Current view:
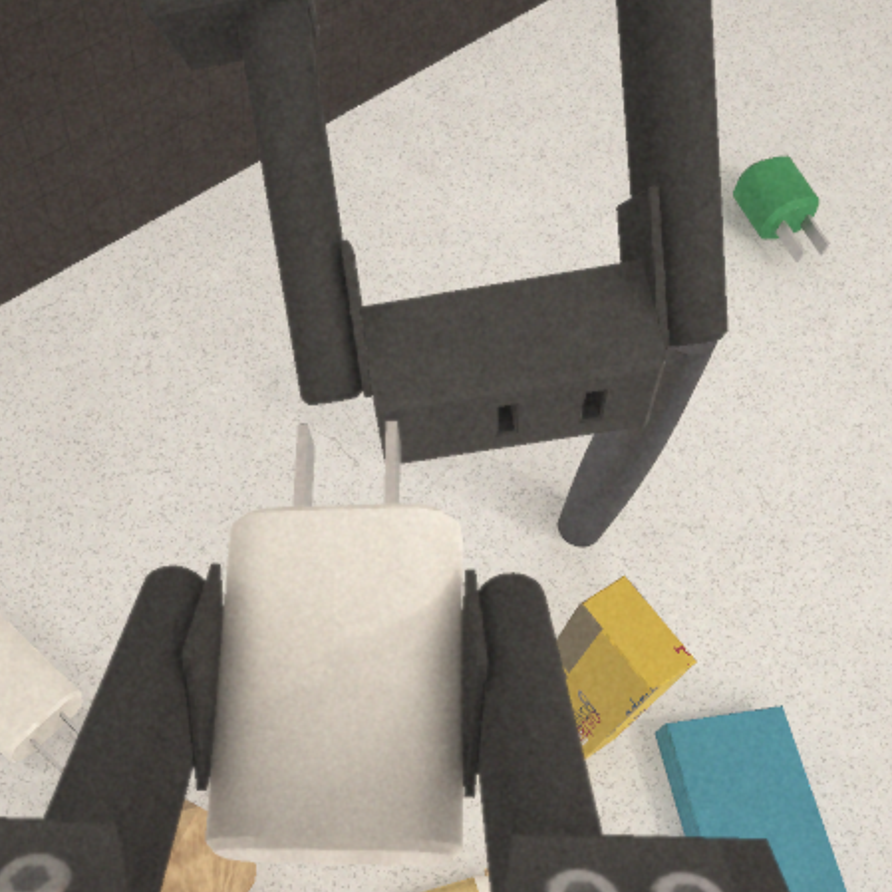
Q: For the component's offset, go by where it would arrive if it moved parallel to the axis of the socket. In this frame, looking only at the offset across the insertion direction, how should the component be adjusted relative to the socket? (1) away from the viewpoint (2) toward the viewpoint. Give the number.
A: 1
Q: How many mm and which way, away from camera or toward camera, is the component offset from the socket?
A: 6.9 mm toward the camera.
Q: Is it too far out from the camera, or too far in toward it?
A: Too far in toward the camera, 6.9 mm.
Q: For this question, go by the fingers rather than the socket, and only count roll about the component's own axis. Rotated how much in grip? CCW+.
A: +6.2°
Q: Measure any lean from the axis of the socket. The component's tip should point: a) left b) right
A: a
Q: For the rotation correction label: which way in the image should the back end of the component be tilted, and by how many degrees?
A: Right, 7.9°
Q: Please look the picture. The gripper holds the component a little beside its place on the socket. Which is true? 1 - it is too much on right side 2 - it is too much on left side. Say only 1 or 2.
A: 2
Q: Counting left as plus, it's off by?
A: 29.1 mm
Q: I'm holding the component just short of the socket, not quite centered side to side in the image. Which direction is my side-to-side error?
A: Leftward.
